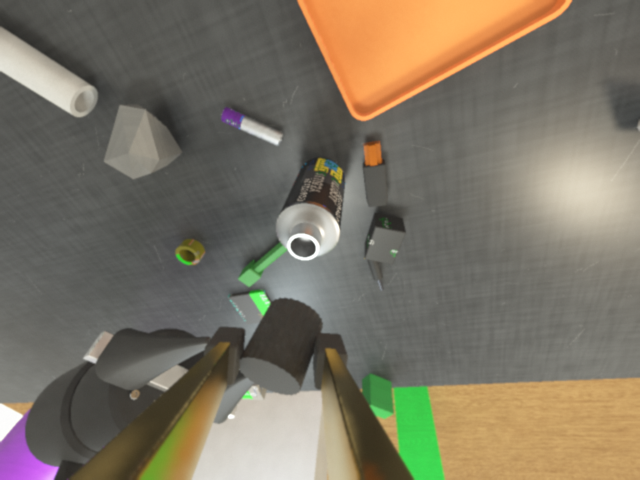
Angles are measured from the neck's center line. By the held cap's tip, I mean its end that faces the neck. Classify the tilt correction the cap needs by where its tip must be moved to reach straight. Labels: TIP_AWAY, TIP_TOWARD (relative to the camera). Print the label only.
TIP_AWAY

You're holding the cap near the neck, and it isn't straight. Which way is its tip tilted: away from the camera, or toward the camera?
toward

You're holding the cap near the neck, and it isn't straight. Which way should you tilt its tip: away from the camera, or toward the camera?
away

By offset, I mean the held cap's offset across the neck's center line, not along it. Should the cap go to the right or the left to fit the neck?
It should go to the left.

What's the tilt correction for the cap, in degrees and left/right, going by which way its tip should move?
10° left

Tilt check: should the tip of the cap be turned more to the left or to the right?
left

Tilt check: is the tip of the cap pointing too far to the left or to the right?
right

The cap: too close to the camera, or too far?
Too close

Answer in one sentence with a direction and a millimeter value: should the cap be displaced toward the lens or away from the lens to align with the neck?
It should be displaced 1.8 mm away from the lens.
